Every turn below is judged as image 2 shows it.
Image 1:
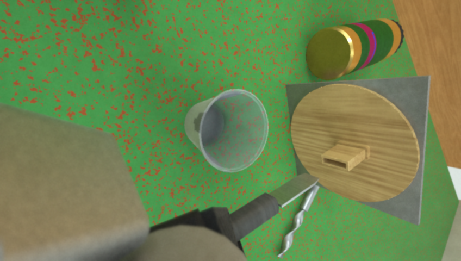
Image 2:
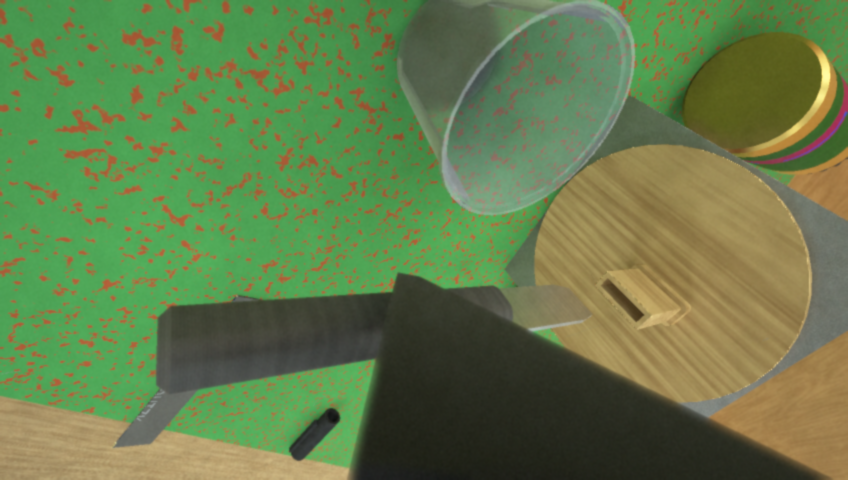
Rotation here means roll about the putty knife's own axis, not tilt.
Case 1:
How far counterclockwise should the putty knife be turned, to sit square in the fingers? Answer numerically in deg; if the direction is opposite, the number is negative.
+17.4
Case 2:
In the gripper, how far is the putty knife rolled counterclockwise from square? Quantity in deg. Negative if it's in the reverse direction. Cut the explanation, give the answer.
-17.4
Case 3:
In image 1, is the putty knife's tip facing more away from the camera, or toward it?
away
